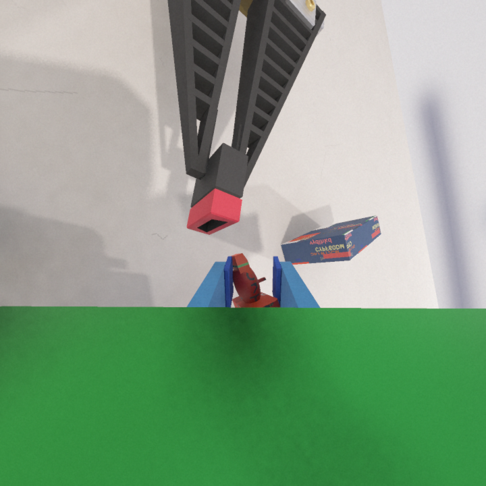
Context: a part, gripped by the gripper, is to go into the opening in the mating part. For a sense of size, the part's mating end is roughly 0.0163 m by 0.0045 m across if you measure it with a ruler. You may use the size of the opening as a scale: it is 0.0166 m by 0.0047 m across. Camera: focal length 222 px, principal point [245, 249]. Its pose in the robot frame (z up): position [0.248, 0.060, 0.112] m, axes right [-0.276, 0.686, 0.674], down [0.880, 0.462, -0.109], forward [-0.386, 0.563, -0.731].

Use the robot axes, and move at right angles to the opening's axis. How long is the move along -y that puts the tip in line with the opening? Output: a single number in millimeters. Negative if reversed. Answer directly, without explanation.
24

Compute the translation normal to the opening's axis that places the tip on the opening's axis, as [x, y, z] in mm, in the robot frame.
[6.0, -23.8, 15.6]

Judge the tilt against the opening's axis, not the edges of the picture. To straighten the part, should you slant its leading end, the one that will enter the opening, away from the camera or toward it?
away

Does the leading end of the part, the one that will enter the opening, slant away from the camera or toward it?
toward

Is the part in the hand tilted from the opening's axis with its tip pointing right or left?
left

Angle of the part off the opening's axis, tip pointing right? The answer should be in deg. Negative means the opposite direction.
-28.9

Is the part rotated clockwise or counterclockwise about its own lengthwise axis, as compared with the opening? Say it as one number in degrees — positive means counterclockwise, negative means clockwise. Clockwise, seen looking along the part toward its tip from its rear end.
18.7

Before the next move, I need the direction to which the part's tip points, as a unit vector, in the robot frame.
[-0.71, -0.70, -0.09]

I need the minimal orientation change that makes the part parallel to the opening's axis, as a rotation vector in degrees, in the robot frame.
[-2, 6, -31]

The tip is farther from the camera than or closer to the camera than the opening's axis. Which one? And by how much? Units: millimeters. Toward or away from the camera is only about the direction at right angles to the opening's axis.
27 mm farther
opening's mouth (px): [210, 225]
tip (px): [235, 254]
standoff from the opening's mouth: 3 mm
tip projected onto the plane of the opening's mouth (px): [236, 248]
